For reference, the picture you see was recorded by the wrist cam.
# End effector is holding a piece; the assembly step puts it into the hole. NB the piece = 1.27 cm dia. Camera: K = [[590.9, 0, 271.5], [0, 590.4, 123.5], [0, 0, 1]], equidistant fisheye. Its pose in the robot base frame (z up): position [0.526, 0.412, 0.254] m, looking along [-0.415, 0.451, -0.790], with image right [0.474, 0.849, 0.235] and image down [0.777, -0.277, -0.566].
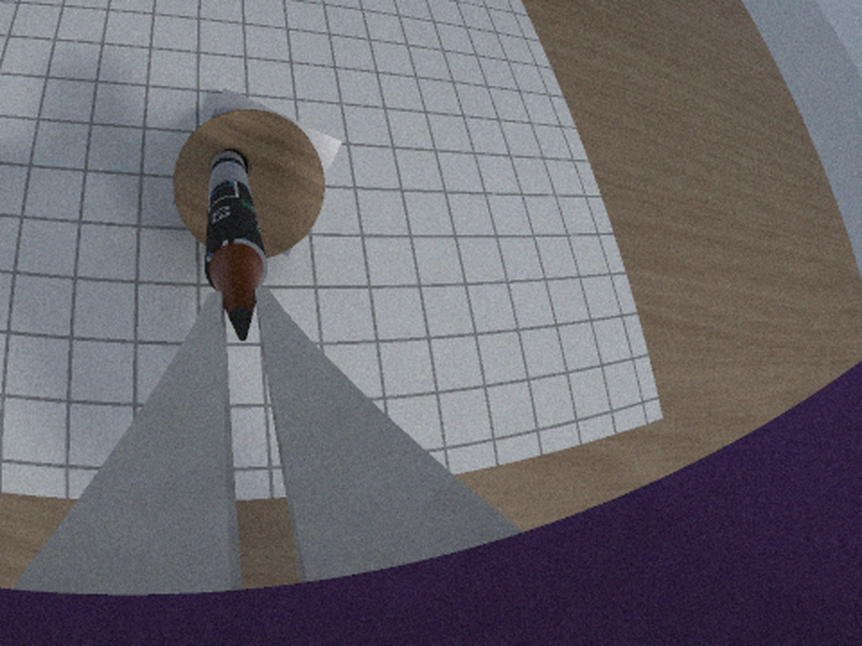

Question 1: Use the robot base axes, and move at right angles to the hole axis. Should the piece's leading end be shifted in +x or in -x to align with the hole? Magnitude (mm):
+x, 0.4 mm
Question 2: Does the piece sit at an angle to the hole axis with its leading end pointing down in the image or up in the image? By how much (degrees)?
Up, 6°
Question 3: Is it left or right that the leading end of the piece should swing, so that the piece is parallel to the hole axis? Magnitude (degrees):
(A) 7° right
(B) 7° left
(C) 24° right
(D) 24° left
A
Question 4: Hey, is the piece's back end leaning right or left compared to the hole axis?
Right
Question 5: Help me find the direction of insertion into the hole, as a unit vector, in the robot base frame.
[-0.41, 0.49, -0.77]
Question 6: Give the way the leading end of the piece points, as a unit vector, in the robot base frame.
[-0.54, 0.40, -0.74]
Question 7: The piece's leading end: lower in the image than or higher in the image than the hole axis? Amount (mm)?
Higher, 0.6 mm
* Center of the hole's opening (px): x=229, y=166
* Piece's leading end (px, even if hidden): x=227, y=167
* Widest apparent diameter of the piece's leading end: 28 px
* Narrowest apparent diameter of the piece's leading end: 28 px
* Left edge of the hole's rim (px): x=211, y=166
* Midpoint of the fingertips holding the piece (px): x=240, y=306
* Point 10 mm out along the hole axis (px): x=226, y=169
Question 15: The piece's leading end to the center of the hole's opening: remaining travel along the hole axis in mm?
Hard to tell from nearly end-on: roughly 0 to 11 mm. A look from the side would settle it.
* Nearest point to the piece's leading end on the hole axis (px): x=227, y=168
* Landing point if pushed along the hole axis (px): x=229, y=165
